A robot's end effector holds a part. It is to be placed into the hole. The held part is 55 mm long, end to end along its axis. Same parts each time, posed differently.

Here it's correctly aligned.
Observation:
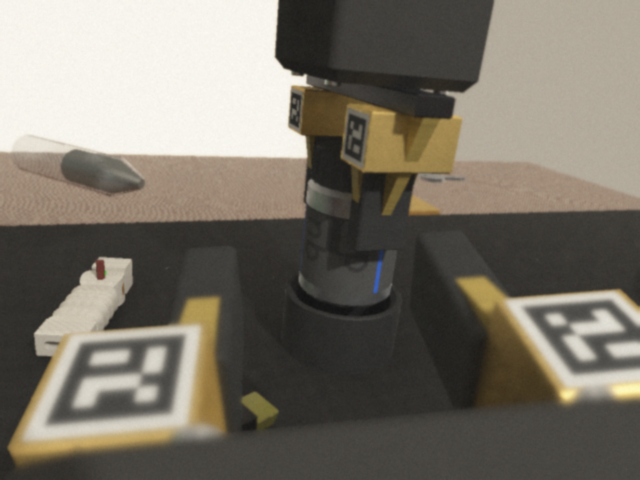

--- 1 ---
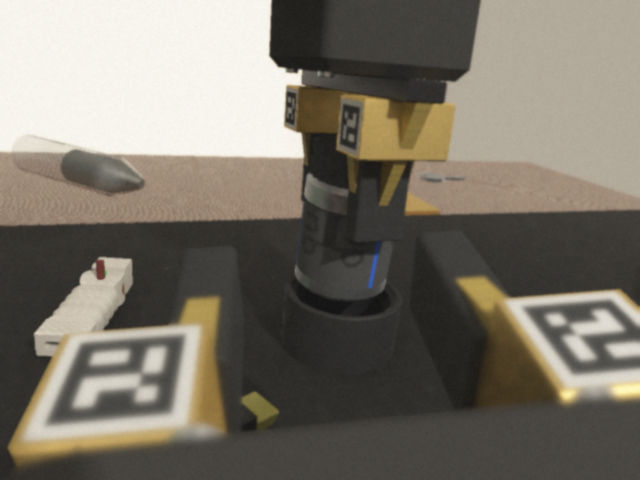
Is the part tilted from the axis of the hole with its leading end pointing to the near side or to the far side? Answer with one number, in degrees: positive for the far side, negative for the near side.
2
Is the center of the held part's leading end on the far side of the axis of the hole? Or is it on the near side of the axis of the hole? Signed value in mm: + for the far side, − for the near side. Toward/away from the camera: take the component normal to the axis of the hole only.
2.7
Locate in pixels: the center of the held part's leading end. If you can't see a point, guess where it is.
(339, 280)
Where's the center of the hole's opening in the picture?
(343, 289)

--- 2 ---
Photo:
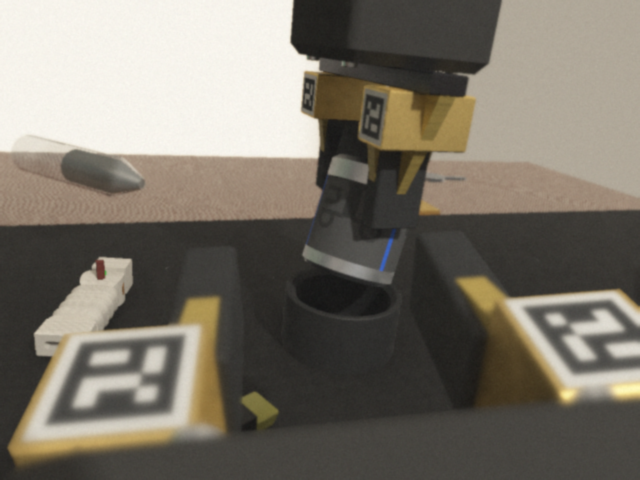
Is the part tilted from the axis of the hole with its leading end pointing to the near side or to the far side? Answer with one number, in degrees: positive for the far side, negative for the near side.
-17
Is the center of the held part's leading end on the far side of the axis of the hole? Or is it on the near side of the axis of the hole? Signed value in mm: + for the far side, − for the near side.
-0.3
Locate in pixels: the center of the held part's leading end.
(345, 273)
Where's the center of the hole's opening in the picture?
(343, 289)

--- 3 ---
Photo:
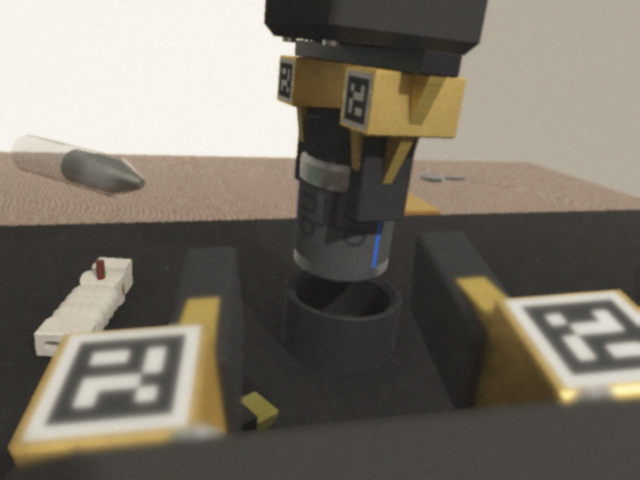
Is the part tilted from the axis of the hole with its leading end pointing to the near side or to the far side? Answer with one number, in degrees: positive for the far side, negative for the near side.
3
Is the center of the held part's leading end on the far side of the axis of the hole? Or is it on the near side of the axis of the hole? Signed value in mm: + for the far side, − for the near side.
-1.1
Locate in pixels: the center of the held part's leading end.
(340, 263)
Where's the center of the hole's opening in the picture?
(343, 289)
